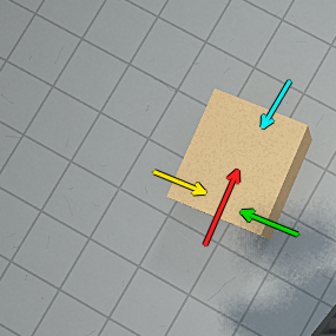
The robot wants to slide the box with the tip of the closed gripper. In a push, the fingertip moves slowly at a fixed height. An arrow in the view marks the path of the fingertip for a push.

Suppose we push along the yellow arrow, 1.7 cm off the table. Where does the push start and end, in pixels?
From (154, 172) to (204, 192)

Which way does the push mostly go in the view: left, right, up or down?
right

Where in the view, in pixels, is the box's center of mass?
(243, 166)

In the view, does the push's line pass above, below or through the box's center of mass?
Below it

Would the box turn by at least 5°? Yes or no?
Yes
